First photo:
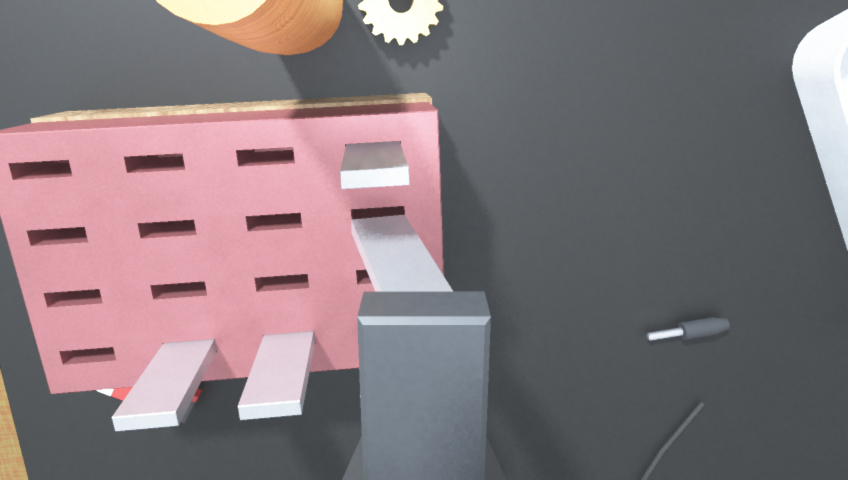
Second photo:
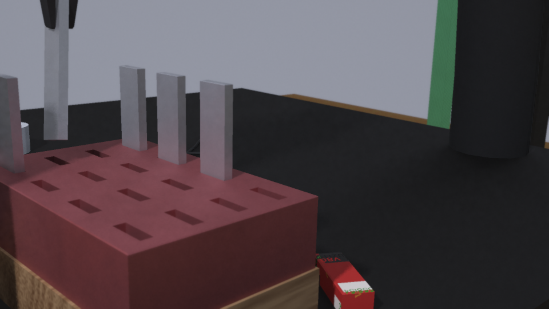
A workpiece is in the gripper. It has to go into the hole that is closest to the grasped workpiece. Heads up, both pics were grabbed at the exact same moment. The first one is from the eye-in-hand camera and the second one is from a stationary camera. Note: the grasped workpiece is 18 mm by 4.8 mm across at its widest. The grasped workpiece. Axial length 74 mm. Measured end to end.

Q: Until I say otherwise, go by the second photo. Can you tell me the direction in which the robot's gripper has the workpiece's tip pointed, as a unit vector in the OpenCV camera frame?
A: [-0.01, 1.00, 0.00]
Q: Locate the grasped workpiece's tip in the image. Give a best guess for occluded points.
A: (55, 140)
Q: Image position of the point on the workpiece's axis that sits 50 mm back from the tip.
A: (56, 40)
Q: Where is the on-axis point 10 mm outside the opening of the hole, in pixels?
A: (55, 141)
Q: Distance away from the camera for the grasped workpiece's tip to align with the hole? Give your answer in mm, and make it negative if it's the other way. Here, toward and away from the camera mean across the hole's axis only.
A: 0.2
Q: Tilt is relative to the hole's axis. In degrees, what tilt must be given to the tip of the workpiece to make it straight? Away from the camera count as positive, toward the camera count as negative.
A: +14°
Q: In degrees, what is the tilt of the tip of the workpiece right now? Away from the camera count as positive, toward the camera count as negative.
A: -14°
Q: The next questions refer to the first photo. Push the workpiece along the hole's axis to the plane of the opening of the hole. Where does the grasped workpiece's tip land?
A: (377, 214)
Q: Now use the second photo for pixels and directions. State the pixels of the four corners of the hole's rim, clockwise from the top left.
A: (43, 157), (53, 156), (70, 163), (60, 165)
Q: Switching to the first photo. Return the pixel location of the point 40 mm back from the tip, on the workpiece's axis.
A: (409, 284)
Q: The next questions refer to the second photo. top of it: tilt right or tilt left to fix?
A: left
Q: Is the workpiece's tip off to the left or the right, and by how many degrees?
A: The left, 4°
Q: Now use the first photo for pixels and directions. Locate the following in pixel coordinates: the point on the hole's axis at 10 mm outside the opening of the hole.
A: (378, 223)
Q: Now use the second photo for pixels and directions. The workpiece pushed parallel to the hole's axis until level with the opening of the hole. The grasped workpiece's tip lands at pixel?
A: (56, 160)
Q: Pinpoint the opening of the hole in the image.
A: (56, 160)
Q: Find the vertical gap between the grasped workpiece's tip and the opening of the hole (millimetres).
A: 10.7 mm
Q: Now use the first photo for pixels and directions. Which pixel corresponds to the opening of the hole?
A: (378, 215)
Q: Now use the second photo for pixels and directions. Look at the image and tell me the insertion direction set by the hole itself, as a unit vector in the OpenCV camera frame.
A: [-0.03, 0.97, 0.25]
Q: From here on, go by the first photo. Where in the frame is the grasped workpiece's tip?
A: (378, 223)
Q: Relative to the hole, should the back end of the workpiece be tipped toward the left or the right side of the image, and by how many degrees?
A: Toward the left side, 11 degrees
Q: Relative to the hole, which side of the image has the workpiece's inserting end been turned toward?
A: Left
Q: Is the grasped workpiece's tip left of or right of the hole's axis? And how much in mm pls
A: left, 0.1 mm
